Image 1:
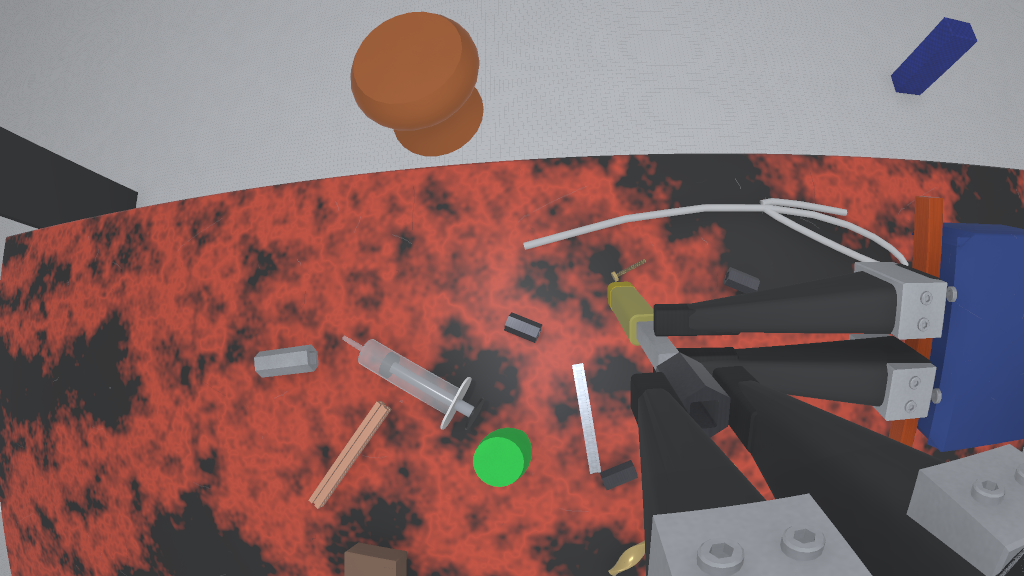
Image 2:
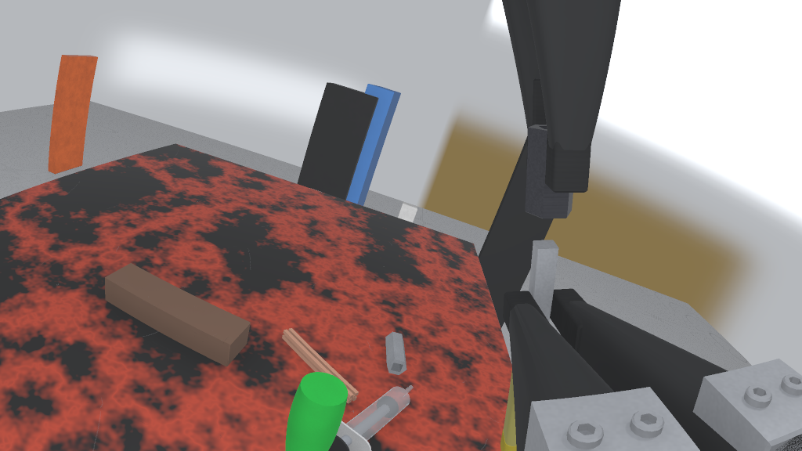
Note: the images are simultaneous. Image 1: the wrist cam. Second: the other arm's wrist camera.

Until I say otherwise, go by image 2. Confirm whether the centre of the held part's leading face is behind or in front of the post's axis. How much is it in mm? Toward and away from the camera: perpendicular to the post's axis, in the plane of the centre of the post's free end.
0.0 mm
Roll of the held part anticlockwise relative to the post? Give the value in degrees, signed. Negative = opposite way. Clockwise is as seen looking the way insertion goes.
0
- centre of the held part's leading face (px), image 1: (678, 377)
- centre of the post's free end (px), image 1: (669, 364)
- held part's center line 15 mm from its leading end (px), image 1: (693, 399)
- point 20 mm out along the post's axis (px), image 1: (688, 391)
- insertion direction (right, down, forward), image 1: [0.03, -0.21, 0.98]
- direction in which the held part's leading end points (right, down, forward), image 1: [0.03, -0.21, 0.98]
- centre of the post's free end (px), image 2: (545, 244)
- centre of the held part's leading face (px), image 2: (548, 211)
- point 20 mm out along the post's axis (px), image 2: (550, 177)
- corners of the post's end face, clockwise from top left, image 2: (532, 240), (553, 239), (559, 248), (538, 249)
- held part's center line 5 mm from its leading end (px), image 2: (549, 194)
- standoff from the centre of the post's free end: 10.0 mm
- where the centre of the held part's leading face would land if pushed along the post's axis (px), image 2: (545, 244)
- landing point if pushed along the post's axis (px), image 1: (669, 364)
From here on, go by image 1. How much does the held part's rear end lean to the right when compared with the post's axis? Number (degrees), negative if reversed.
0
